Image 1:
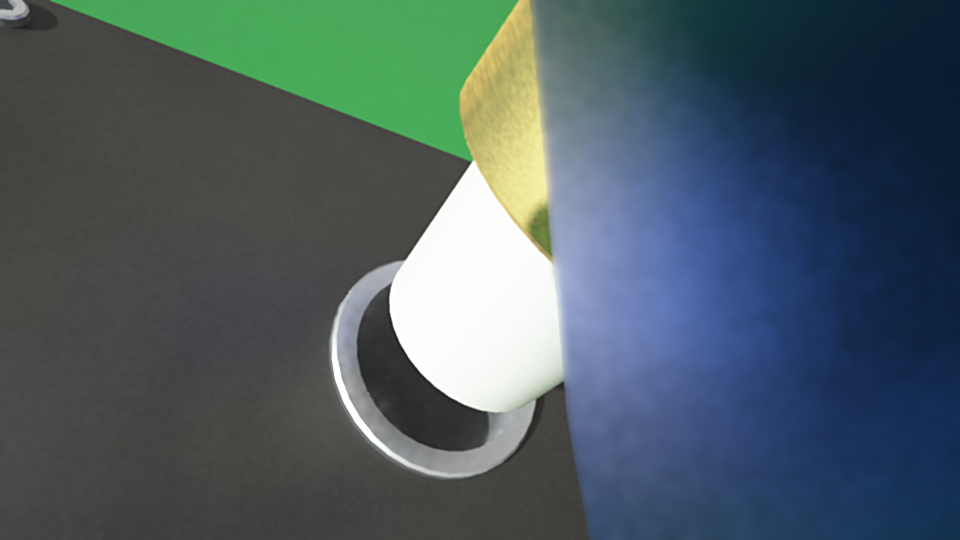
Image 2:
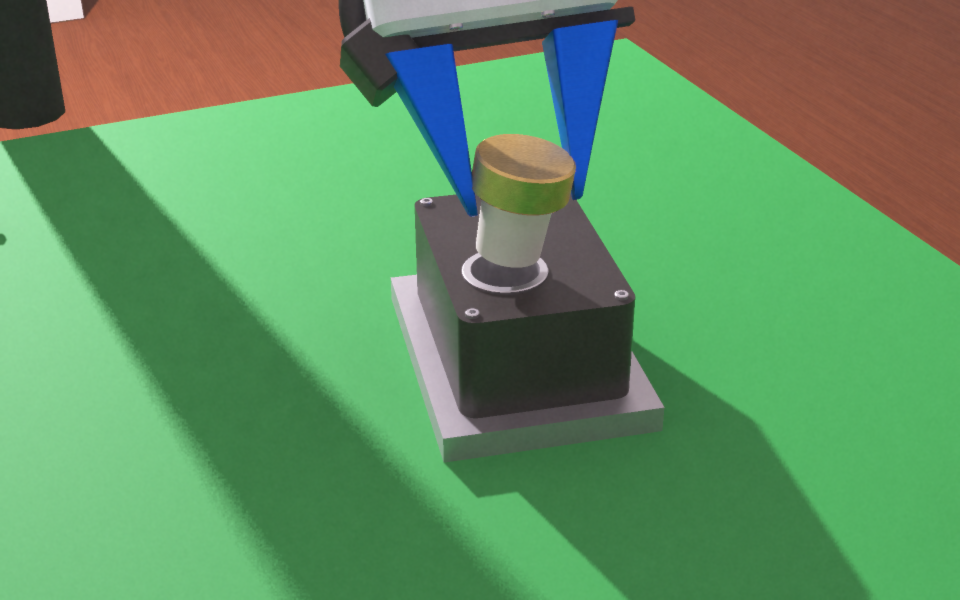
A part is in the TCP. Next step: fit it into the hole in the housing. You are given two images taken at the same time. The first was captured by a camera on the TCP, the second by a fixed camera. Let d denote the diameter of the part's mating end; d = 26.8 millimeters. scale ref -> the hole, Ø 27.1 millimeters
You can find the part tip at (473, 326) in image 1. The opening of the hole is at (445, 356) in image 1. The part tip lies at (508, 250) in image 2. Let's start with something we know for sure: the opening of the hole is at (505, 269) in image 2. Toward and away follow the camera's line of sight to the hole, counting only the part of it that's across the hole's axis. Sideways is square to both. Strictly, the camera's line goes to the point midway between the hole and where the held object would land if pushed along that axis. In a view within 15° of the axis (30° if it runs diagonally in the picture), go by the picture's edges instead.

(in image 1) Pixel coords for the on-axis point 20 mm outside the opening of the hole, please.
(525, 293)

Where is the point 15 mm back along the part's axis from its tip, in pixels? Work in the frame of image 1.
(541, 258)

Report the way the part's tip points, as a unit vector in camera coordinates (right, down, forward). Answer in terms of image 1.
[-0.55, 0.60, 0.59]

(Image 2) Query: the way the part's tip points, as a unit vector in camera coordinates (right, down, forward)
[-0.15, 0.83, 0.54]

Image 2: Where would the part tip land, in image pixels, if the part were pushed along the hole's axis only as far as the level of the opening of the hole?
(507, 268)

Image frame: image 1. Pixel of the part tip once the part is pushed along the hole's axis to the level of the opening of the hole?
(445, 349)

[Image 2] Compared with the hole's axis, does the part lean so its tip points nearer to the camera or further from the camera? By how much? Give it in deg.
further, 1°

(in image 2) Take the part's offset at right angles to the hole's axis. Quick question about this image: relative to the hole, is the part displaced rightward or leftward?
It's displaced rightward.

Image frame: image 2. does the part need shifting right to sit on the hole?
no

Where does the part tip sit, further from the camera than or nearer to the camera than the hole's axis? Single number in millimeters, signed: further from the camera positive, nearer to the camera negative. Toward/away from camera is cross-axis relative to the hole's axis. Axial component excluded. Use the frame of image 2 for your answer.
0.4
